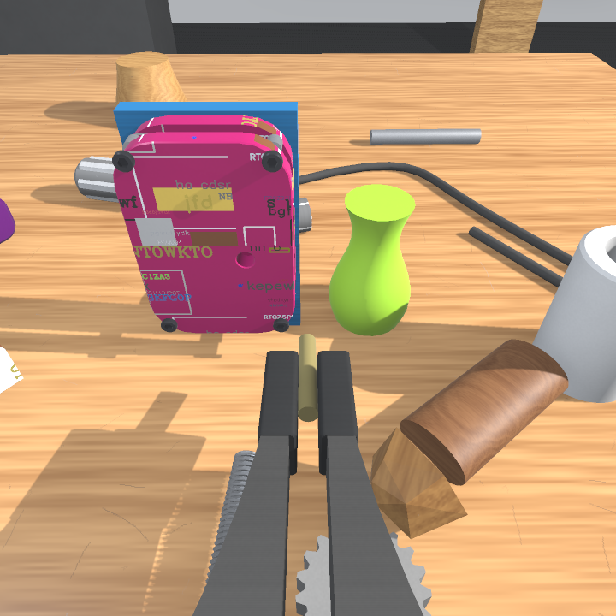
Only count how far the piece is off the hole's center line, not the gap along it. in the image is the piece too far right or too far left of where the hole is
too far right
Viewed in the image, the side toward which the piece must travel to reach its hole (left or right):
Left
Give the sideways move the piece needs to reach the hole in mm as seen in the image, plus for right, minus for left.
-23 mm
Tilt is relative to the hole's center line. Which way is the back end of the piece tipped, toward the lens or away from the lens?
Toward the lens
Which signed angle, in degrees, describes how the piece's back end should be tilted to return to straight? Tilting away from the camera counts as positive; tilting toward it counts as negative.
+12°
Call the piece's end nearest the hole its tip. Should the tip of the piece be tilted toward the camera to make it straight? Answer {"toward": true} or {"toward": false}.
{"toward": true}
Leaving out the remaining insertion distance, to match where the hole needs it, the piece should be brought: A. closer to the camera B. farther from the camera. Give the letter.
A
